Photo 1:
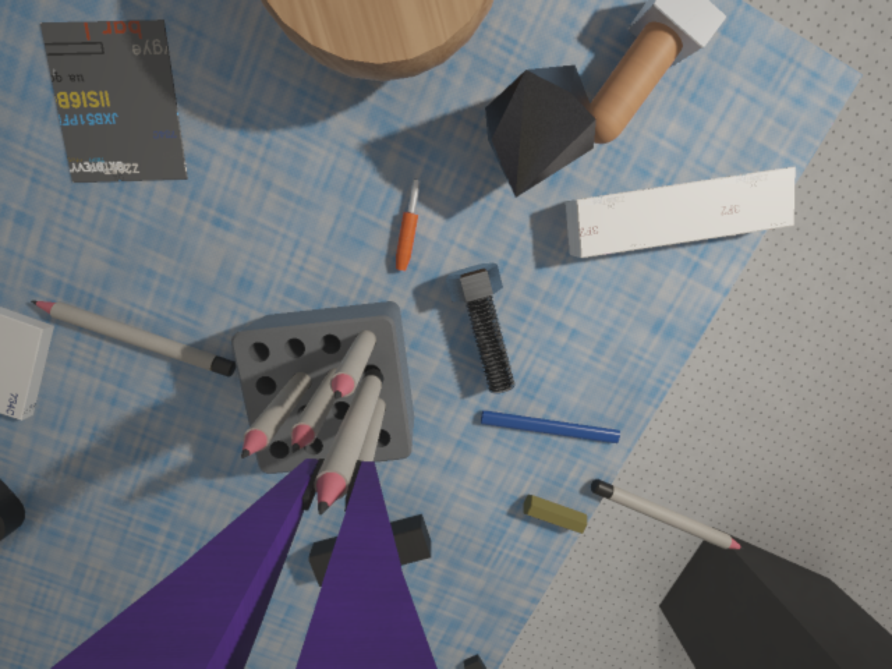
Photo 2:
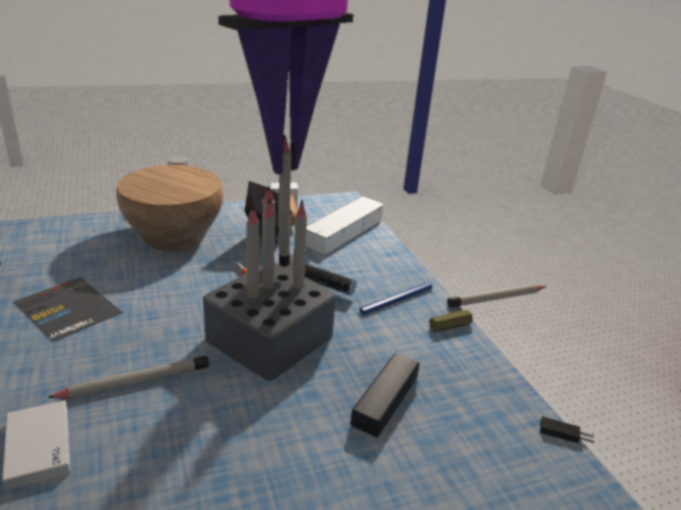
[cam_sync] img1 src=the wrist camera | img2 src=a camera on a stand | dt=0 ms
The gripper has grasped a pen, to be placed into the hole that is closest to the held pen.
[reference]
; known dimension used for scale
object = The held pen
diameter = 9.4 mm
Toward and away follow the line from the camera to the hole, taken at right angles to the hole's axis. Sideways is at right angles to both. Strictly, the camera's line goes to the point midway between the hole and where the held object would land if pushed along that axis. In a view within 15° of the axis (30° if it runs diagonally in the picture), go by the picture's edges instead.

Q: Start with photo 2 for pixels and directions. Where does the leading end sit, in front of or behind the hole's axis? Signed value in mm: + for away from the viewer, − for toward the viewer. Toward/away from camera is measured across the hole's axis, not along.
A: +3
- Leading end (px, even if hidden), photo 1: [374, 377]
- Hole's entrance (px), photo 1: [371, 373]
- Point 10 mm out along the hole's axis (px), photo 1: [368, 380]
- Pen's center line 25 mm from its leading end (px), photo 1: [366, 395]
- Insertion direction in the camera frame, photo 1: [-0.03, -0.23, 0.97]
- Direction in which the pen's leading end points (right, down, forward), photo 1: [-0.02, -0.22, 0.98]
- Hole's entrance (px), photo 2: [282, 277]
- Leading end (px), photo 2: [284, 264]
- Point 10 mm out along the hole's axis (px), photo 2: [283, 267]
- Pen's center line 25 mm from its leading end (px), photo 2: [284, 238]
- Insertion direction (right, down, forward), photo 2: [-0.07, 0.86, 0.50]
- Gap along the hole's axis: 11 mm
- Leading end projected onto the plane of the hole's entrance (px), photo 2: [283, 275]
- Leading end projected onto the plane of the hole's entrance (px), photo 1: [376, 370]
